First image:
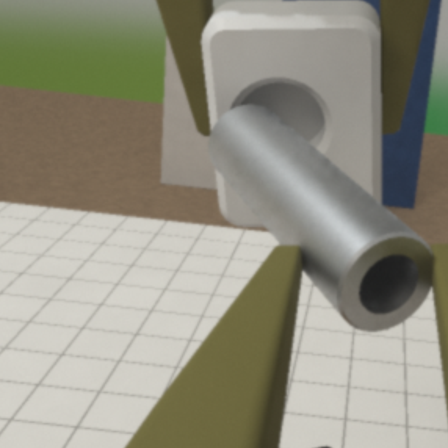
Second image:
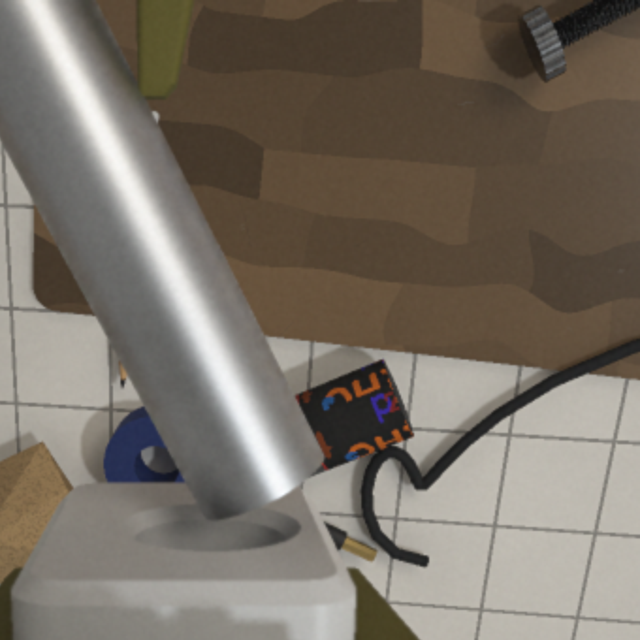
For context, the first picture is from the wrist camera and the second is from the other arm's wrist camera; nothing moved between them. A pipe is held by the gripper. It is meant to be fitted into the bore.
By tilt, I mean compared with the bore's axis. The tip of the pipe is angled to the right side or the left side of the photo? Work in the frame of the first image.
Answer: It is angled to the left side.
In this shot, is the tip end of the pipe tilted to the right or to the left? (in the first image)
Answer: It's tilted to the left.
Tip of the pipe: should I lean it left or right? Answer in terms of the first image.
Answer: Right.
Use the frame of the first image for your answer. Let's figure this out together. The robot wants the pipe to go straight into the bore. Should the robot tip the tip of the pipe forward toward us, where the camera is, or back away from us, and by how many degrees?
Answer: Forward toward us, 10.9 degrees.
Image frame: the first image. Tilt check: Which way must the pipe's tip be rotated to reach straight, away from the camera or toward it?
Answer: The tip must be rotated 10.9° toward the camera.
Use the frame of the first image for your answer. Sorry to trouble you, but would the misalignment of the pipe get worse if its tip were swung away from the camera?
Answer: Yes
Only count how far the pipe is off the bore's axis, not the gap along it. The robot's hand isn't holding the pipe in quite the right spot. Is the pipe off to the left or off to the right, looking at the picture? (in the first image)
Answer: It's off to the left.
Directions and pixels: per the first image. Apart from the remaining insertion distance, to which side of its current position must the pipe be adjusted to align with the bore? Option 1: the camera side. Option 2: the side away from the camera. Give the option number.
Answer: 1
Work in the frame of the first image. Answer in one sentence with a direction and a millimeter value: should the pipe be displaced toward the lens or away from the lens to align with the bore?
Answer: It should be displaced 3.8 mm toward the lens.
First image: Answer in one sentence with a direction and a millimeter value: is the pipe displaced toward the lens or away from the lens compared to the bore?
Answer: It is displaced 3.8 mm away from the lens.
